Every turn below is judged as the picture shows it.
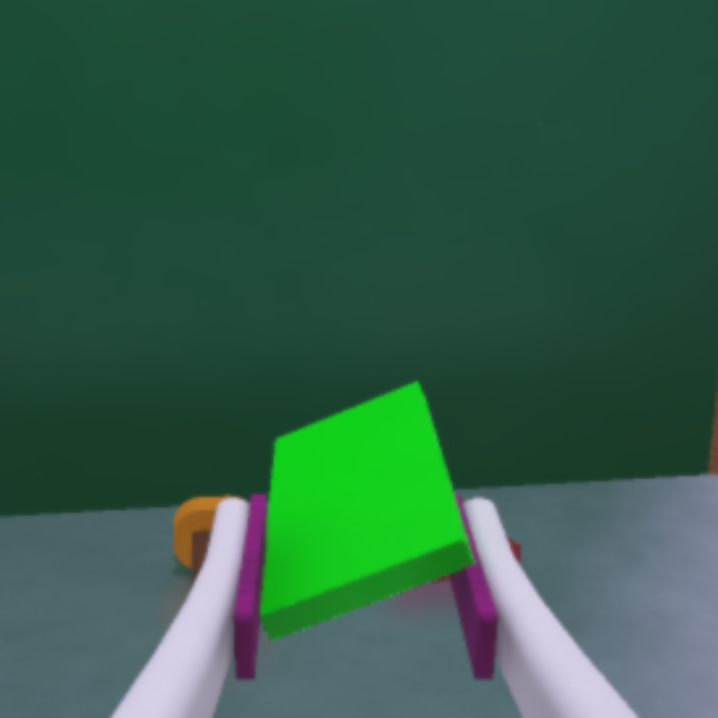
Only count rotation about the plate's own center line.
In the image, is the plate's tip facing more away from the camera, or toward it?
Away

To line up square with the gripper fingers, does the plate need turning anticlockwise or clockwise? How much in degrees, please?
Clockwise, 23.7°
